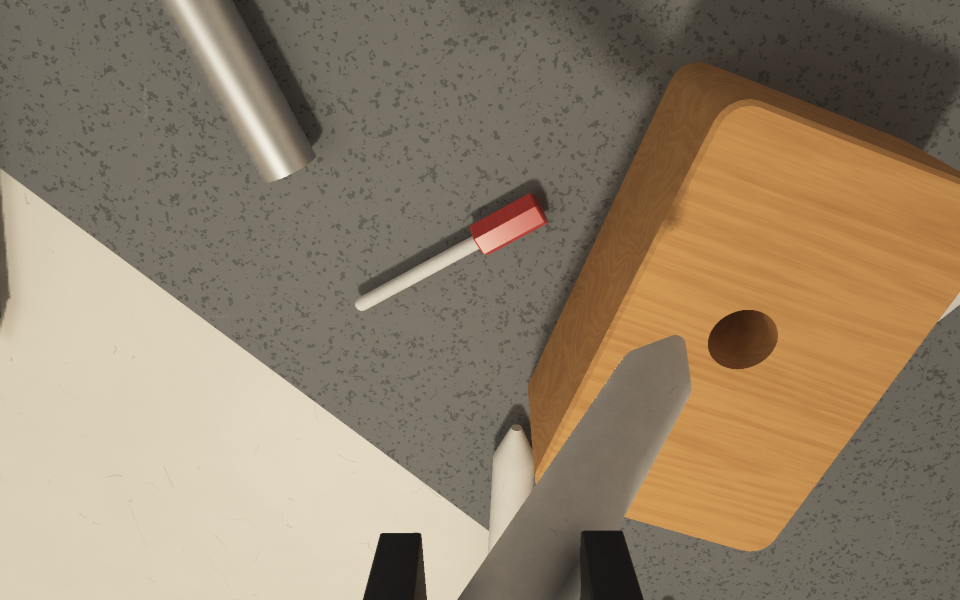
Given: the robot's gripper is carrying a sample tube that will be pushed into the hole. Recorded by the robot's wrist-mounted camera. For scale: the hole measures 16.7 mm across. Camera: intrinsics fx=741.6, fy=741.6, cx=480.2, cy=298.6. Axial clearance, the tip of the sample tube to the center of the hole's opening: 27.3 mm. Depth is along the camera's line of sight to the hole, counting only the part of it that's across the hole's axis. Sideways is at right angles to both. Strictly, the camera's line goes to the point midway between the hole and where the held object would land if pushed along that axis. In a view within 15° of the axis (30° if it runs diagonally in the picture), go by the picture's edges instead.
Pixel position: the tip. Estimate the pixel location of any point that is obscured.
(677, 342)
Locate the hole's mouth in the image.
(742, 340)
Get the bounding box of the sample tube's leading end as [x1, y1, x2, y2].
[668, 334, 685, 349]
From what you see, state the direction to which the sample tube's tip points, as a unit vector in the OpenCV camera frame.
[0.52, -0.51, 0.69]
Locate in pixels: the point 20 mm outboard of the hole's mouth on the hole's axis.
(770, 387)
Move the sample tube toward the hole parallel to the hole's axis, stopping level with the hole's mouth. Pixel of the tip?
(650, 281)
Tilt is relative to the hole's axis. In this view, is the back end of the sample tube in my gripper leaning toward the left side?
Yes
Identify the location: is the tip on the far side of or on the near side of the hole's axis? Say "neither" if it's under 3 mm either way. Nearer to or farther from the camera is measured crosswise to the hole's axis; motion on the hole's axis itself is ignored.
Near side
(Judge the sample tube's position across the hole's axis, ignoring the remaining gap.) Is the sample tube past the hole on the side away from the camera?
No
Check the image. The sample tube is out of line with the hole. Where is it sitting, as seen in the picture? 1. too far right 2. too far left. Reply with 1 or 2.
2
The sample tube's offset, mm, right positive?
-12 mm
